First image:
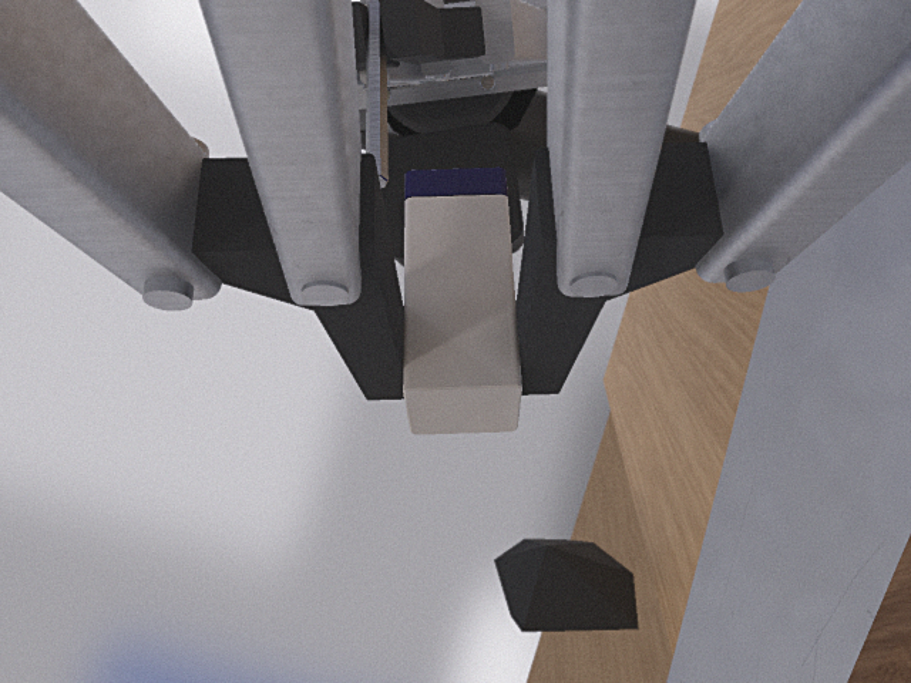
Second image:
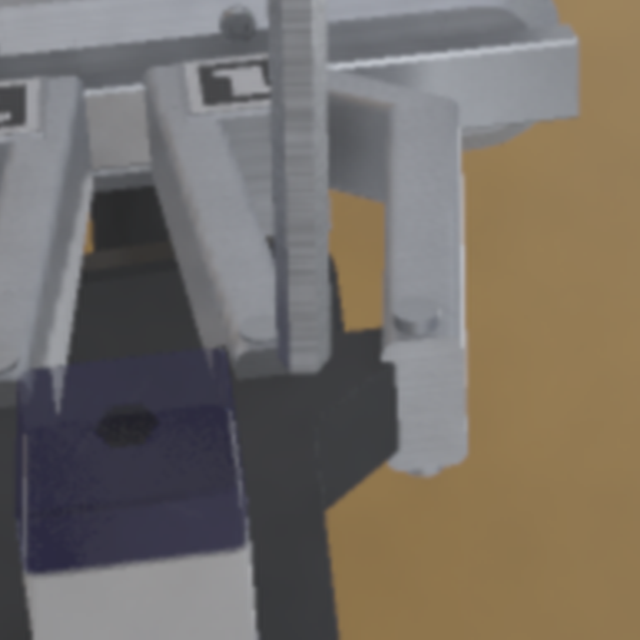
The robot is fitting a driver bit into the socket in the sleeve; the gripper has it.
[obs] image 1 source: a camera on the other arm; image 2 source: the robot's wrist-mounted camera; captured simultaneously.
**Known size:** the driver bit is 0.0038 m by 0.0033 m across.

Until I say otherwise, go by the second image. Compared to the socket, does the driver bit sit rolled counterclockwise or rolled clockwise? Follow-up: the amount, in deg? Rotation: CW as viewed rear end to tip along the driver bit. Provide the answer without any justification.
6 deg clockwise

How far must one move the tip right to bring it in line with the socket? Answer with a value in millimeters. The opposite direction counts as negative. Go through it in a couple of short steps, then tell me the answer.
Tip at [303, 359], socket at [125, 424]
Gap along the axis ≈ 3.6 mm
Pushed straight in, it lands at [305, 398]
Its miss has a component of 181.2 px right
Scale that way ≈ 14.03 px/mm
Offset = 181.2 / 14.03 = 12.9 mm
Final answer: -12.9

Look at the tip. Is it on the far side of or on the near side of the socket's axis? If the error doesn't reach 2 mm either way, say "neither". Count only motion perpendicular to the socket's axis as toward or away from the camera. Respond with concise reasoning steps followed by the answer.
Tip at [303, 359], socket at [125, 424]
Gap along the axis ≈ 3.6 mm
Pushed straight in, it lands at [305, 398]
Its miss has a component of 8.3 px to the far side
Scale that way ≈ 9.81 px/mm
Offset = 8.3 / 9.81 = 0.8 mm
Final answer: neither

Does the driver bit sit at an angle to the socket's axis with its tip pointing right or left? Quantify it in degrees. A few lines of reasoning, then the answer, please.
Tip at [303, 359]
20 mm back along its center line: [298, 120]
If it were straight, that would be at [290, 121]
The difference has a component of 8.3 px right
At about 15.06 px/mm, that's 8.3 / 15.06 = 0.6 mm
Its rear end leans asin(0.6 / 20) = 2° that way, so its tip points left
Final answer: 2 deg left
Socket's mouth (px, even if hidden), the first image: [456, 199]
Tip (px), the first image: [377, 182]
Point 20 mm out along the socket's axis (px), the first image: [453, 110]
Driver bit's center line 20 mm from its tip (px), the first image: [376, 96]
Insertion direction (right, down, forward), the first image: [0.03, 0.87, -0.50]
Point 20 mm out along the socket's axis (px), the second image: [100, 192]
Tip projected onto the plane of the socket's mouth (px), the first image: [376, 200]
